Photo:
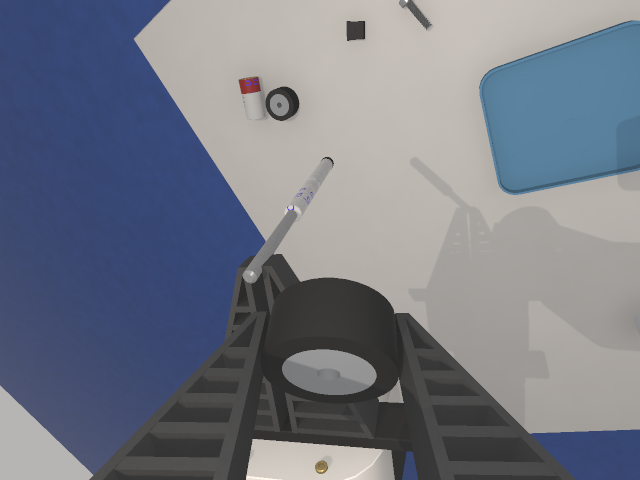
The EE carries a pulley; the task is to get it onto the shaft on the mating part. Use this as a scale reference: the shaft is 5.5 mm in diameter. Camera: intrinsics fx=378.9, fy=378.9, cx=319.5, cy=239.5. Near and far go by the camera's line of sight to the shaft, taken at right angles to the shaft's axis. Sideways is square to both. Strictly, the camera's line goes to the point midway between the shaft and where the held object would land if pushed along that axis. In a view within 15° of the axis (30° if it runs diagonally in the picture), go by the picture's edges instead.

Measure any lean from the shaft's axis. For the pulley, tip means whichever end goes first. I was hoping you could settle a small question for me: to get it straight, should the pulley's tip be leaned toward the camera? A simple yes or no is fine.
No
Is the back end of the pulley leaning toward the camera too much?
No
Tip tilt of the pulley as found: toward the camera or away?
As found, the tip is tilted 14° toward the camera.
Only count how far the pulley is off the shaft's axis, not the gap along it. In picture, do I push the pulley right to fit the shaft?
No
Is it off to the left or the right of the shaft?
right
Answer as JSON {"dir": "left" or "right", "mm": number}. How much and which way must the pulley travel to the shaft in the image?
{"dir": "left", "mm": 31.4}
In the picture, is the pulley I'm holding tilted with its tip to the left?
Yes
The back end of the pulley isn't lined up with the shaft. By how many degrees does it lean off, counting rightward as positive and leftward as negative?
+12°
